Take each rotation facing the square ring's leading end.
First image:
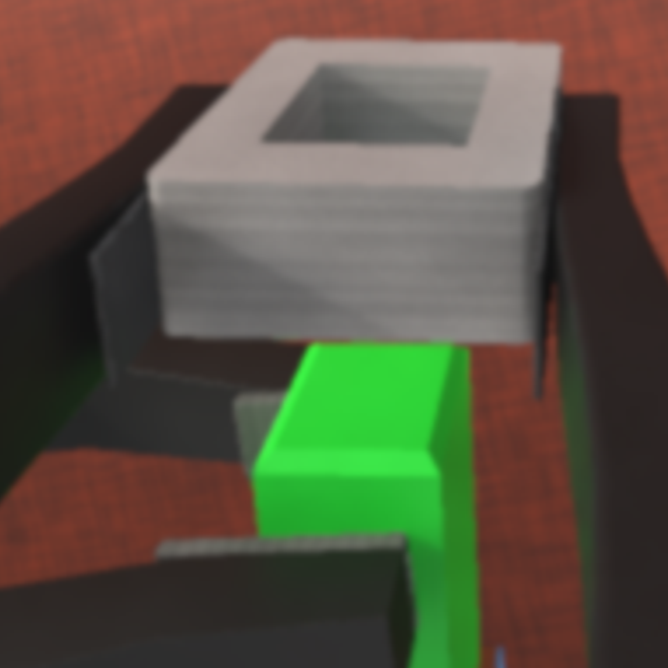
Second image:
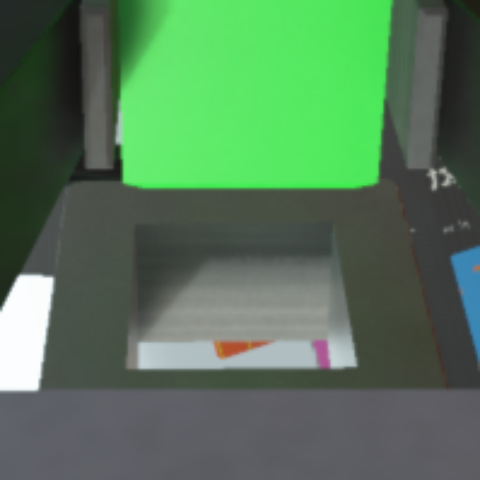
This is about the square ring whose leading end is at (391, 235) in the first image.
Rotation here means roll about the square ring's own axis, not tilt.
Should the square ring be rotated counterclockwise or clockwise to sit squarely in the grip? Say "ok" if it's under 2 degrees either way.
ok
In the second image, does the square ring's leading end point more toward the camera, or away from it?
toward
